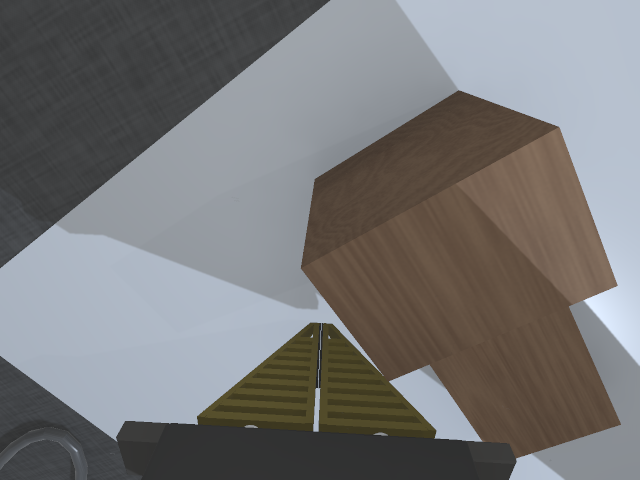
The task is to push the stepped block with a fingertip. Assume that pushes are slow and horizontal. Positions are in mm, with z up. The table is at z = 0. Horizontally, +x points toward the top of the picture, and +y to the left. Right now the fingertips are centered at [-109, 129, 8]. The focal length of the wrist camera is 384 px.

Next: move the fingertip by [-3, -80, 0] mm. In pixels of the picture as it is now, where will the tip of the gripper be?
[515, 337]

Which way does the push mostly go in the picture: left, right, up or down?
right

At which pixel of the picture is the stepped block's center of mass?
[466, 286]

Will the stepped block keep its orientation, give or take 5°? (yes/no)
no

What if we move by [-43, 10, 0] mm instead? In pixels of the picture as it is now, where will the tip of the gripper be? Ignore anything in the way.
[299, 398]

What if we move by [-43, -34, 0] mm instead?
[393, 402]

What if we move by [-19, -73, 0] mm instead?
[490, 366]
